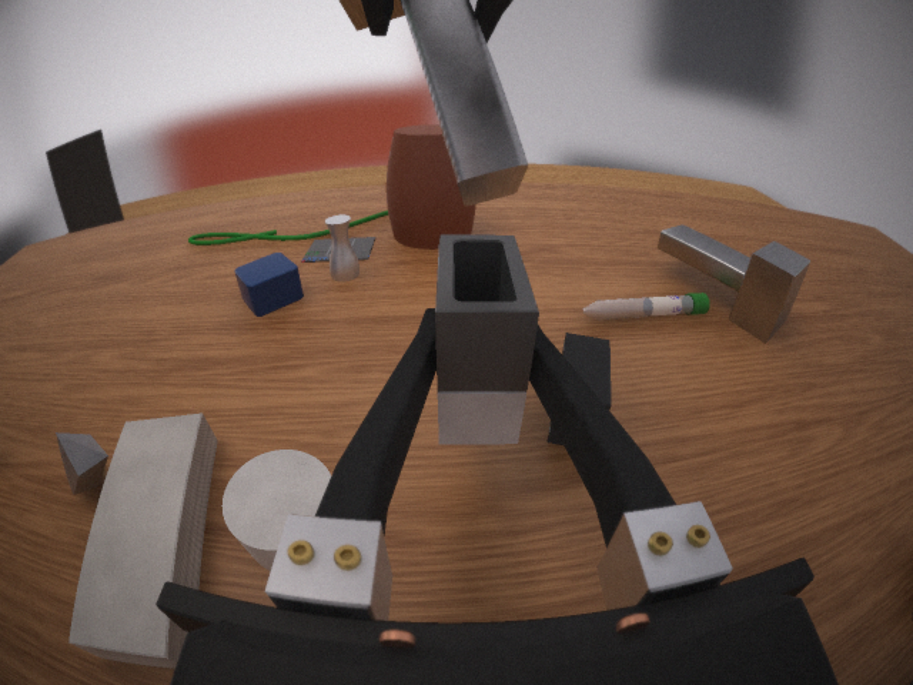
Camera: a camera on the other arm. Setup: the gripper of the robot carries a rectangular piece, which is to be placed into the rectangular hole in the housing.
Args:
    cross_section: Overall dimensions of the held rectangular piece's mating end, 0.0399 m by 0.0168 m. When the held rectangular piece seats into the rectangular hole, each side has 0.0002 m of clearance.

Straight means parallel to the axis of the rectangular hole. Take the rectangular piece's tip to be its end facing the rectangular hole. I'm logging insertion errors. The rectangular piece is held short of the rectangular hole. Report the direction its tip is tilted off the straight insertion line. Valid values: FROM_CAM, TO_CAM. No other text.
TO_CAM
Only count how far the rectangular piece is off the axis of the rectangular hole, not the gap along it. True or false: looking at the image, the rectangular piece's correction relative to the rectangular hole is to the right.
False
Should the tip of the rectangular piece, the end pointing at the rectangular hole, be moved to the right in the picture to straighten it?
No
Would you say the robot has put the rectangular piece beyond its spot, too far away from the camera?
No
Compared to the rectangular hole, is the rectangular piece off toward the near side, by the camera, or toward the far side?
Toward the near side, 5.9 mm.
